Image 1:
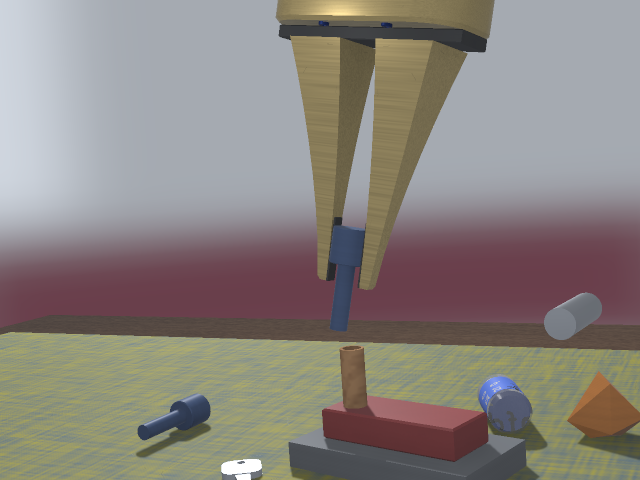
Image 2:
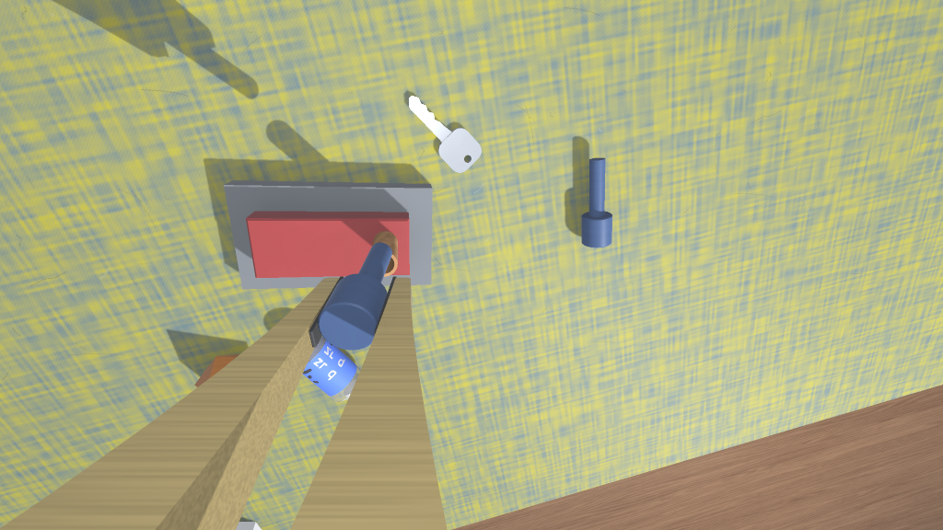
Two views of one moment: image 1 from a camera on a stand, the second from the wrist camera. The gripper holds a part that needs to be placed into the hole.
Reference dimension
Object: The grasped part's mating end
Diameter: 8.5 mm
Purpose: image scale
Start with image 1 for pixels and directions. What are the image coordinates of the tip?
[338, 329]
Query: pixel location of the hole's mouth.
[351, 347]
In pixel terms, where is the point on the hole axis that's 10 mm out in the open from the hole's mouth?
[350, 327]
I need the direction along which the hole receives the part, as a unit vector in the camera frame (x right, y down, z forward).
[0.07, 0.99, 0.08]
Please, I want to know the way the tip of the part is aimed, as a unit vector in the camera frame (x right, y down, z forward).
[-0.13, 0.99, 0.09]
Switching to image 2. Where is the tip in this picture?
[381, 252]
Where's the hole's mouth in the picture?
[383, 264]
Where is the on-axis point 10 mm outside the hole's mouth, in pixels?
[382, 273]
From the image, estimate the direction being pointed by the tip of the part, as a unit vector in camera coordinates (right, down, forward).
[0.00, -0.47, 0.88]
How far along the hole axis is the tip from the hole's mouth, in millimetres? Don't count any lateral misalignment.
11 mm
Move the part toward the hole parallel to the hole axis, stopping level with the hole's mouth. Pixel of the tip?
[382, 243]
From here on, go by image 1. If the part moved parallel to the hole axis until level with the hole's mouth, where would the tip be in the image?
[339, 352]
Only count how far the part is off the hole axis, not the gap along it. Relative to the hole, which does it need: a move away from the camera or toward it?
away
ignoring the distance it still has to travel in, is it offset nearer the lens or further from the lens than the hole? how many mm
nearer the lens, 8 mm
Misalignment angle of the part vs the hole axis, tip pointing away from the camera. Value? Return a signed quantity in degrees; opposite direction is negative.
1
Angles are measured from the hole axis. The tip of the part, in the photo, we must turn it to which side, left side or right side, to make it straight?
right
